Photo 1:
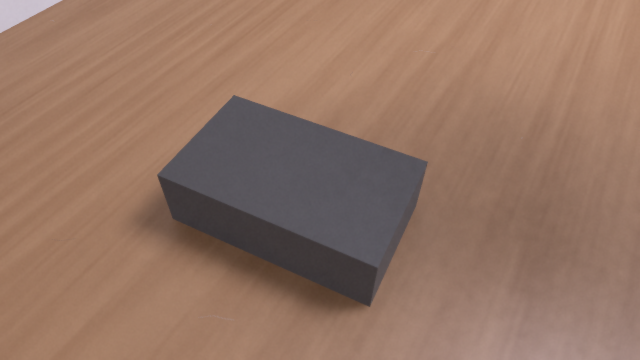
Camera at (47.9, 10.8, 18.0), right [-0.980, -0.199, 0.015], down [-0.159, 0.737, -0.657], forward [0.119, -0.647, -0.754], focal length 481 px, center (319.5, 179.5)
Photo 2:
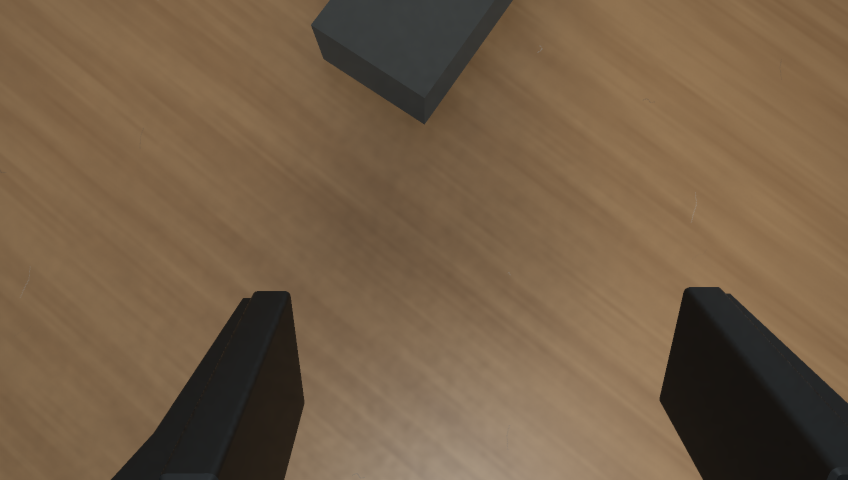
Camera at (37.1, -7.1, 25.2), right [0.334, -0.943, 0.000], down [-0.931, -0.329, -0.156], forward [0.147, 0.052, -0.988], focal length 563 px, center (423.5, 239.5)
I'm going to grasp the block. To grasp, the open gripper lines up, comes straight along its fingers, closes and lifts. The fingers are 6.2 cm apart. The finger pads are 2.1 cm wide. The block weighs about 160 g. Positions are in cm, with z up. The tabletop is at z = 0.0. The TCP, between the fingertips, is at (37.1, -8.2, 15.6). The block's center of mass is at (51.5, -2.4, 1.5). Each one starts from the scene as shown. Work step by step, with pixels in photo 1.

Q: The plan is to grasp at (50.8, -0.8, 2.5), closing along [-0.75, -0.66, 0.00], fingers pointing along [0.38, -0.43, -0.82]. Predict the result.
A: Open fingertips: (230, 240) and (364, 181)
Their height above the table: 2.5 cm
Way in: a finger hits the block at (400, 196).
Answer: A finger hits the block on the way in.

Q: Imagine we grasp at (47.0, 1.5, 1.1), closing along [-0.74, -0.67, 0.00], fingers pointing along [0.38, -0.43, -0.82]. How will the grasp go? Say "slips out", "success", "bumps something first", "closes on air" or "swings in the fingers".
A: Open fingertips: (314, 330) and (445, 258)
Their height above the table: 1.1 cm
Way in: clear.
The fingers overlap it by 1.1 cm from their tips.
They meet a corner or a slope.
That's too steep for friction to hold.
Answer: slips out
